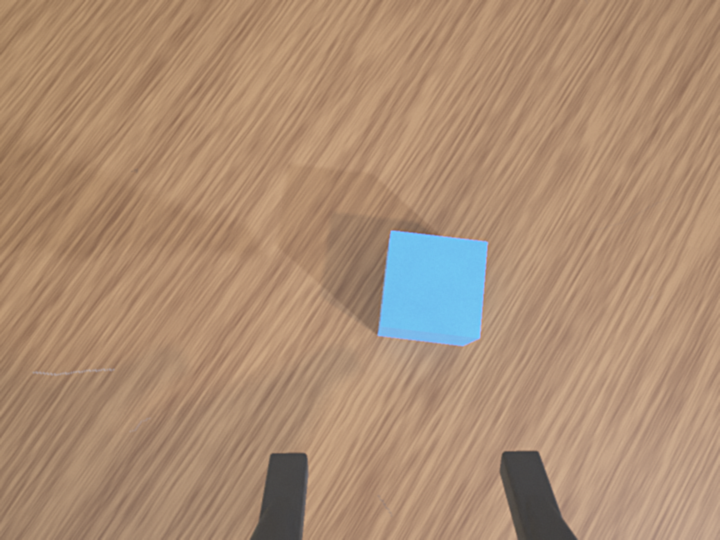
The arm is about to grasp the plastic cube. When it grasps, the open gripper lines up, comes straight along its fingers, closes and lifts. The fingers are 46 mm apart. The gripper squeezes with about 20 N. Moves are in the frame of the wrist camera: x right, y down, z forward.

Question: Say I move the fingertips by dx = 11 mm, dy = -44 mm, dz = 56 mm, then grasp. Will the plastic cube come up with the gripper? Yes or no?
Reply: Yes
